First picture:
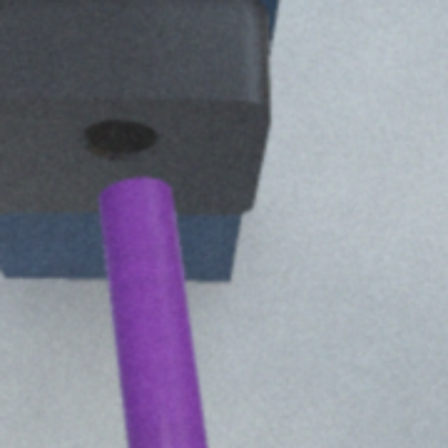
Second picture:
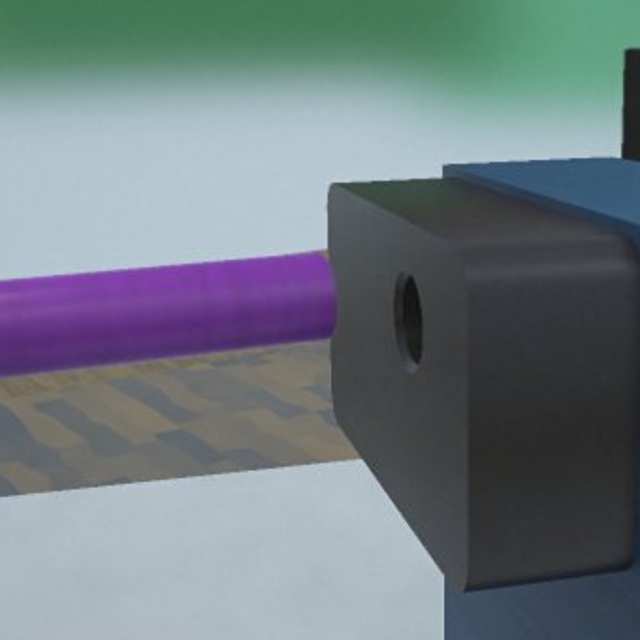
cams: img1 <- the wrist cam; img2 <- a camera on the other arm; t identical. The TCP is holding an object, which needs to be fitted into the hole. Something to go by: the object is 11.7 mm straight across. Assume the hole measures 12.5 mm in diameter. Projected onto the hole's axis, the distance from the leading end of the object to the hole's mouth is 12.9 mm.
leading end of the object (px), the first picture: (135, 195)
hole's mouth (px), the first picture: (121, 141)
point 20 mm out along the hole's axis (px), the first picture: (114, 248)
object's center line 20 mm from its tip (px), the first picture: (150, 313)
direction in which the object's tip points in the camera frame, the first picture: [-0.13, -0.97, 0.22]
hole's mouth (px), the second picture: (407, 320)
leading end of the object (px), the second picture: (320, 296)
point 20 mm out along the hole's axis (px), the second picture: (264, 331)
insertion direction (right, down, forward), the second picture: [0.97, -0.06, 0.22]
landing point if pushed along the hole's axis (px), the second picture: (414, 289)
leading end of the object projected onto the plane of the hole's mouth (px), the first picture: (139, 126)

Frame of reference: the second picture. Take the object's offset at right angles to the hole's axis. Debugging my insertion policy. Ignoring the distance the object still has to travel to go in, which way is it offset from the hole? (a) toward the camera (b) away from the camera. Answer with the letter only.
a

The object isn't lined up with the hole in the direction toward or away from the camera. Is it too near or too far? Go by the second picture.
Too near

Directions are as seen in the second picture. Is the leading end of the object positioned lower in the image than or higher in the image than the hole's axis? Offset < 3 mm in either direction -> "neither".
higher

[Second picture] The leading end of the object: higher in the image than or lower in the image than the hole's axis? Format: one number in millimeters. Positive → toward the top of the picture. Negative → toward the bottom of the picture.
4.2

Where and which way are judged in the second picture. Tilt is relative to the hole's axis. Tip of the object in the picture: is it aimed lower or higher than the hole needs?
higher

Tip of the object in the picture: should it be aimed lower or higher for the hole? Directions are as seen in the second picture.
lower

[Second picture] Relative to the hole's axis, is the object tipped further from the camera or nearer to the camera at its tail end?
nearer

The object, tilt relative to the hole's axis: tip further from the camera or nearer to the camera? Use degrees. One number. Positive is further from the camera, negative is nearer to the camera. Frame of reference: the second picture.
9

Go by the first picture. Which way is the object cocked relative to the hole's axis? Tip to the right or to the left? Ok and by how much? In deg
left, 9 degrees

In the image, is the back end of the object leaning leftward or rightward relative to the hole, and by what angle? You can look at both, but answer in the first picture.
Rightward, 9°
